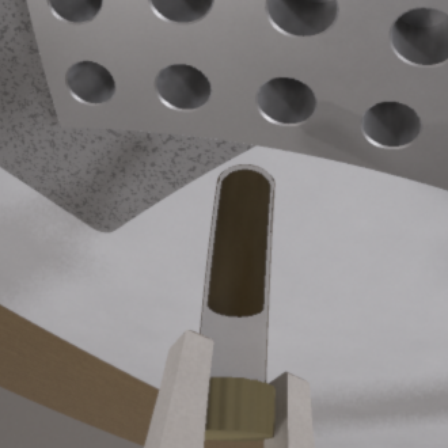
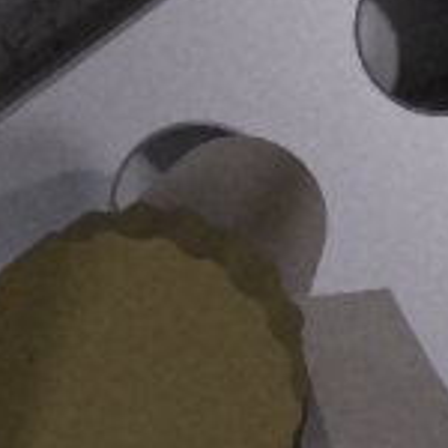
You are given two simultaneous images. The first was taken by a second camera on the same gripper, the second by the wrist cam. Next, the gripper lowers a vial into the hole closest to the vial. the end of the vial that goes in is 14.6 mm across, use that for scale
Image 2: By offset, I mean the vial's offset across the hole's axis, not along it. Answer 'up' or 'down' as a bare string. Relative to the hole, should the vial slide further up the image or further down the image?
down

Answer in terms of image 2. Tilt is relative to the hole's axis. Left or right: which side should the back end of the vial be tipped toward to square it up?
Right

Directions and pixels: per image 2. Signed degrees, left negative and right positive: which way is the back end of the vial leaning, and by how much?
-10°

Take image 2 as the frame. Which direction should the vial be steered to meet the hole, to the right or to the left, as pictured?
It should be steered to the left.

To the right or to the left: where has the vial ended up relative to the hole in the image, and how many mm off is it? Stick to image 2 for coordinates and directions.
To the right, 1.7 mm

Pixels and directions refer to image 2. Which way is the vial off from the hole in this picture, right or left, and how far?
Right, 1.7 mm
